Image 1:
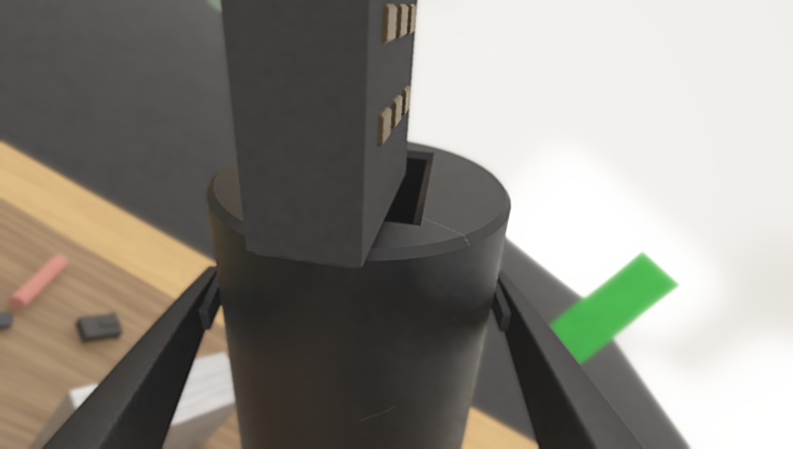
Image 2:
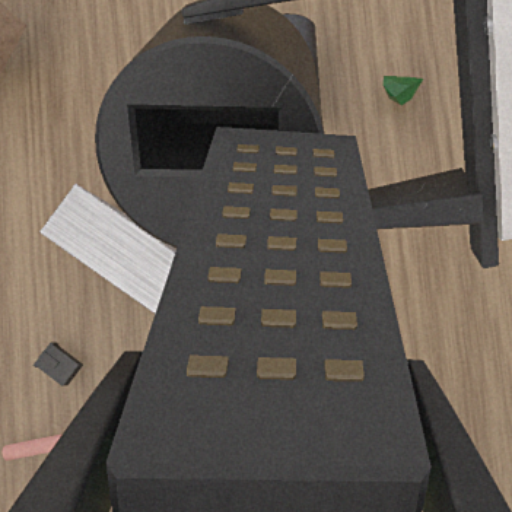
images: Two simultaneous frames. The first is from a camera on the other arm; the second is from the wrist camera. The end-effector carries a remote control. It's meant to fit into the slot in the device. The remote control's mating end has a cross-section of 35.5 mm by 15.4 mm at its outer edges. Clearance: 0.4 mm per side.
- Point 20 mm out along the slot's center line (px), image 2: (199,169)
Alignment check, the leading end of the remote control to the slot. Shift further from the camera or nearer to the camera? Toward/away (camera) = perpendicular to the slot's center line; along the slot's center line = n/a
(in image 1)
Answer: Further
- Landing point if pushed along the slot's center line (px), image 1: (341,217)
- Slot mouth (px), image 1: (382,177)
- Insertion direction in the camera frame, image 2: [-0.08, -0.48, 0.88]
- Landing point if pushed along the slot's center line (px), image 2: (285,156)
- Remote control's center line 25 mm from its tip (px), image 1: (342,48)
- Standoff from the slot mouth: 1.3 mm
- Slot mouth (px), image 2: (208,142)
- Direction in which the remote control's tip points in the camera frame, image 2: [-0.07, -0.48, 0.87]
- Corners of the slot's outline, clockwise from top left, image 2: (133,109), (278,113), (278,173), (139,171)
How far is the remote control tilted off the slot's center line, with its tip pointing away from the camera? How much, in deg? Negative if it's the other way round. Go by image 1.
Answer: -1
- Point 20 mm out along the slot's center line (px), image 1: (388,75)
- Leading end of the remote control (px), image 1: (341,210)
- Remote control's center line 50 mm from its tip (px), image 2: (282,245)
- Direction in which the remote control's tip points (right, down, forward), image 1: [-0.06, 0.89, 0.45]
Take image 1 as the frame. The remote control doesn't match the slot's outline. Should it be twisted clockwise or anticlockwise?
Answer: anticlockwise
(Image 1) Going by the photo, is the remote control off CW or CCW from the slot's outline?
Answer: It's off 2° CW.
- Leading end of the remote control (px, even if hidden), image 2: (285,158)
